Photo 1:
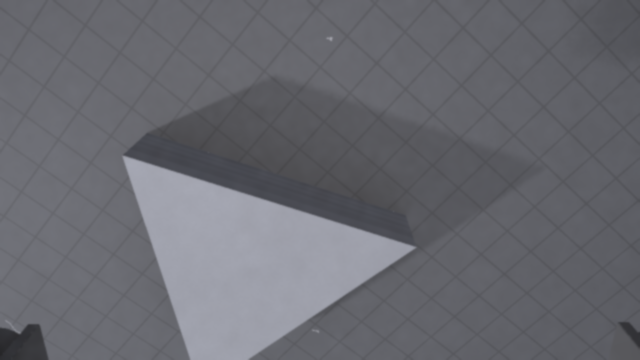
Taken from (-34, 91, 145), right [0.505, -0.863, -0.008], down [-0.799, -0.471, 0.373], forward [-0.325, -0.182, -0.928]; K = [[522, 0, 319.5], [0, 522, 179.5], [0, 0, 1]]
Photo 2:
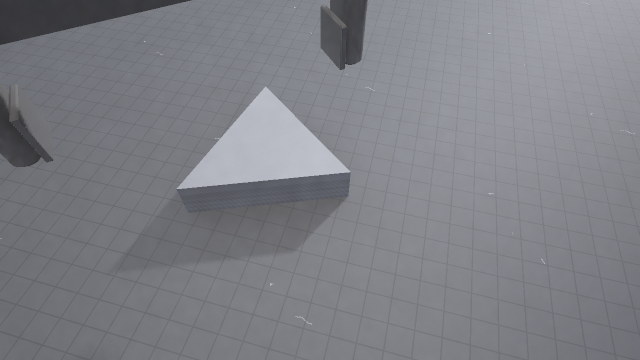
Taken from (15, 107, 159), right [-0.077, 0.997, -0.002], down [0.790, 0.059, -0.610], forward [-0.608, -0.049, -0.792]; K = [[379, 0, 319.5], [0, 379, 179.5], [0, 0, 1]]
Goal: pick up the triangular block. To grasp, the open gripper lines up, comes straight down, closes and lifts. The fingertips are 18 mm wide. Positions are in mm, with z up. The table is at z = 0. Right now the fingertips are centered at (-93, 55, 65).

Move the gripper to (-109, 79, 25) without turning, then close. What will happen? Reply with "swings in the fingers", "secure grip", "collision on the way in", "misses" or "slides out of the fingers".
misses
